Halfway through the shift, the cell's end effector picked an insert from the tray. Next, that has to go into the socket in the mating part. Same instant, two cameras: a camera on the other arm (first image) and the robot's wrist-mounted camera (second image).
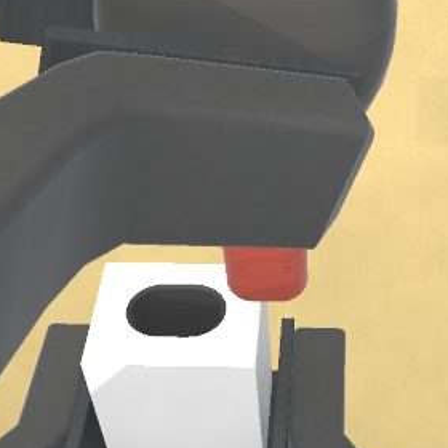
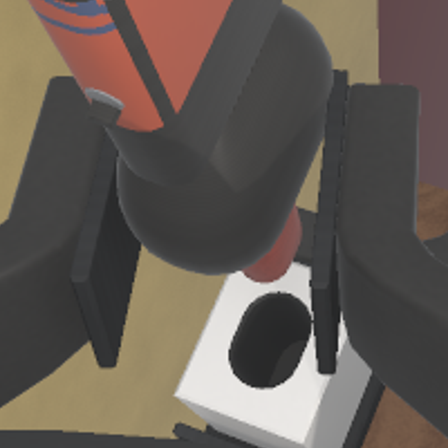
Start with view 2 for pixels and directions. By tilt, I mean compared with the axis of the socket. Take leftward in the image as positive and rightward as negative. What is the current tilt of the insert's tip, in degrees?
5°
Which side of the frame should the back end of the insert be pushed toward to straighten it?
Left
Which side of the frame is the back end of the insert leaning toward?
Right
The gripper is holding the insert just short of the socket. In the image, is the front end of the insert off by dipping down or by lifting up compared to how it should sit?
up
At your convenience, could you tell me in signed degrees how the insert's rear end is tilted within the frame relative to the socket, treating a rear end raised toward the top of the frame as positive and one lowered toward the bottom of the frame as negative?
-2°
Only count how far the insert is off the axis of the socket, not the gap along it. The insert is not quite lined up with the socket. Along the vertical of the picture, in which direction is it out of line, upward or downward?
Upward
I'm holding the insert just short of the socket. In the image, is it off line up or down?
up
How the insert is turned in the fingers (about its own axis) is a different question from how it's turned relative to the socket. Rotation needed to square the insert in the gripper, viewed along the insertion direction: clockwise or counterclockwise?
Counterclockwise
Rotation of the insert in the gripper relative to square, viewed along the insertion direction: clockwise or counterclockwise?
Clockwise
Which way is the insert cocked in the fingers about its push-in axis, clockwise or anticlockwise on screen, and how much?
clockwise, 19°
